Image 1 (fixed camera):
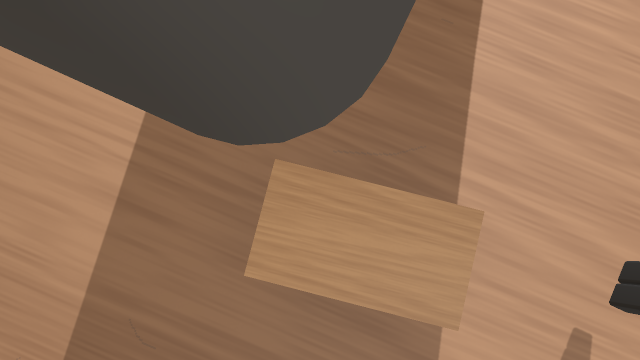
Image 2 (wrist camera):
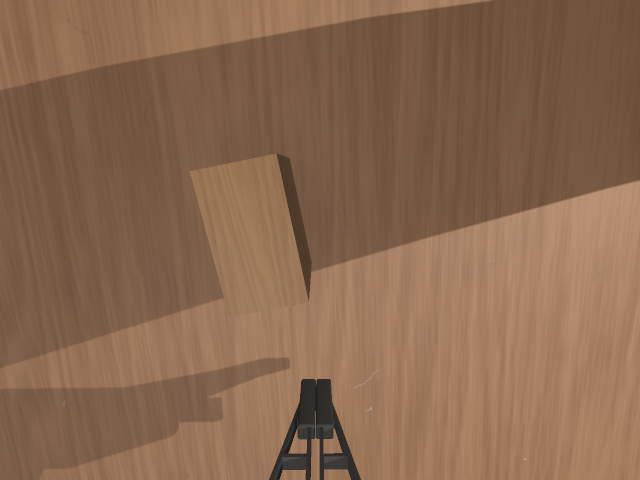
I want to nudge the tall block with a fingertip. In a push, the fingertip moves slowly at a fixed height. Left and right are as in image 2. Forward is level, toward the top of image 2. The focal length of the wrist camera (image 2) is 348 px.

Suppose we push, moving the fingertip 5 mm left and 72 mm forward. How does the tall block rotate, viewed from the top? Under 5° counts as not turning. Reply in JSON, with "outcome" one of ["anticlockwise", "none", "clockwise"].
{"outcome": "anticlockwise"}

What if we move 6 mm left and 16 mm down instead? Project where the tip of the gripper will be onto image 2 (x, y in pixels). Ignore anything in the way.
[306, 367]

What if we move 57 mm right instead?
[423, 384]

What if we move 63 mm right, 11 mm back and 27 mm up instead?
[450, 440]

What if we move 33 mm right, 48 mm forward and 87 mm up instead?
[438, 425]

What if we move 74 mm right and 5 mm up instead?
[457, 390]
